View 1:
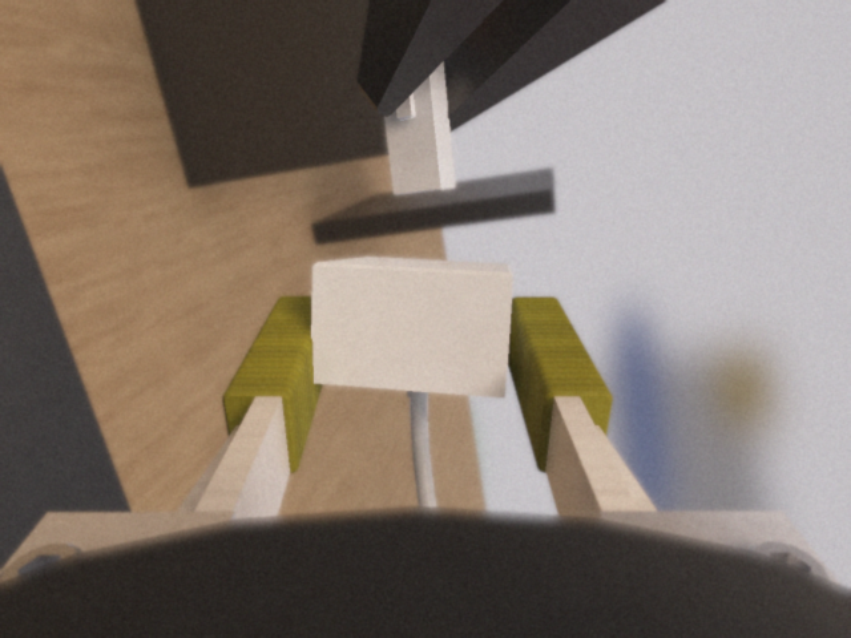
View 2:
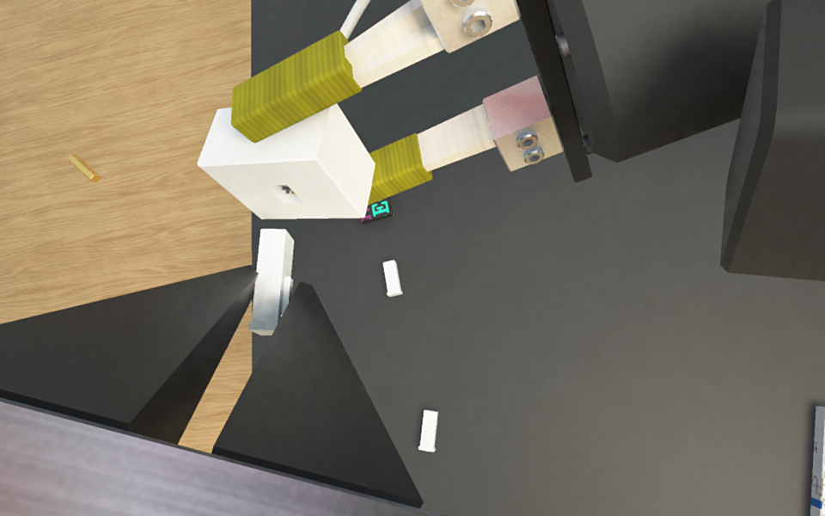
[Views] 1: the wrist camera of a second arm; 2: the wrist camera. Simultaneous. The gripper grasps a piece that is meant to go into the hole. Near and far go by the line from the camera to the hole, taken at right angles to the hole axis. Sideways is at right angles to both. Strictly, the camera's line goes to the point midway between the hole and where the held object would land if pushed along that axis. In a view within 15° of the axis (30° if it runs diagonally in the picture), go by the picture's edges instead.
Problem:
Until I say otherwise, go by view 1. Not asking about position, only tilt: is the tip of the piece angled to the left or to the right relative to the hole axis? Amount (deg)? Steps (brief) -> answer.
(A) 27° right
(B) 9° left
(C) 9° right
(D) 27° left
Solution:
Tip at (425, 192)
10 mm back along its center line: (418, 132)
If it were straight, that would be at (427, 132)
The difference has a component of 9.2 px to the left
At about 5.83 px/mm, that's 9.2 / 5.83 = 1.6 mm
Its back end leans asin(1.6 / 10) = 9° that way, so its tip points to the right
So: C
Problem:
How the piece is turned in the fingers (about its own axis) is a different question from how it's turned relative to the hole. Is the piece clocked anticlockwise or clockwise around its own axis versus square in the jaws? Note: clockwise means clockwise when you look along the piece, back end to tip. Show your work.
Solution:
Across its tip, its midline runs from (402, 194) to (448, 189)
Square in the fingers, that would run from (405, 194) to (445, 189)
So it's rolled about 14° anticlockwise
So: Anticlockwise
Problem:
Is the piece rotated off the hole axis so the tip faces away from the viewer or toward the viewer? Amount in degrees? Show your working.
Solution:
Tip at (425, 192)
10 mm back along its center line: (418, 132)
If it were straight, that would be at (427, 132)
The difference has a component of 0.8 px toward the viewer
At about 1.05 px/mm, that's 0.8 / 1.05 = 0.8 mm
Its back end leans asin(0.8 / 10) = 5° that way, so its tip points away from the viewer
So: Away, 5°
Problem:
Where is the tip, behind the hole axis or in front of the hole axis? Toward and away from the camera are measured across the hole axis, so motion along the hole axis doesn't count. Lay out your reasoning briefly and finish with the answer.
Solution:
View 1: tip at (425, 192), hole at (423, 262)
View 2: tip at (278, 234), hole at (285, 194)
Let g be the gap along the axis, d the offset away from view 1's camera, and s the offset to the right in view 1
s ≈ -0.3 mm
In view 1 it looks 12.3 mm out along the axis: 1.0 g + 0.04 d = 12.3
In view 2 it looks 1.1 mm across the axis (right is positive): -0.69 d - 0.72 s = 1.1
Solving: g = 12.4 mm, d = -1.3 mm
So: In front
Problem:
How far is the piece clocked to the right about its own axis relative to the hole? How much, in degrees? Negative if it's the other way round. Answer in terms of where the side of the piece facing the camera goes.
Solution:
-18
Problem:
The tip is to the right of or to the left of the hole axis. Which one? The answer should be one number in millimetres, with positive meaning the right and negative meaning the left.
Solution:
-0.3
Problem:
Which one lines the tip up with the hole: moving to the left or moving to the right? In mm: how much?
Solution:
Right, 0.3 mm
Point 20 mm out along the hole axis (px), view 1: (428, 148)
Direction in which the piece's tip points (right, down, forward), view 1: [0.11, 0.97, 0.21]
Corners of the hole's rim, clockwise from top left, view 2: (265, 185), (287, 185), (304, 202), (283, 203)
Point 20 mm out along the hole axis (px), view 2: (266, 259)
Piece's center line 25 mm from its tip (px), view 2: (269, 326)
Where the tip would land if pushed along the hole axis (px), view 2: (289, 194)
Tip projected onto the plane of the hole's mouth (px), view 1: (421, 263)
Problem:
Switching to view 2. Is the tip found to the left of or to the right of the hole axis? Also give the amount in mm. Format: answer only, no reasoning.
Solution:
Right, 1.1 mm
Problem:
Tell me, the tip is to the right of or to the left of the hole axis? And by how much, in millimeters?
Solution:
Right, 1.1 mm
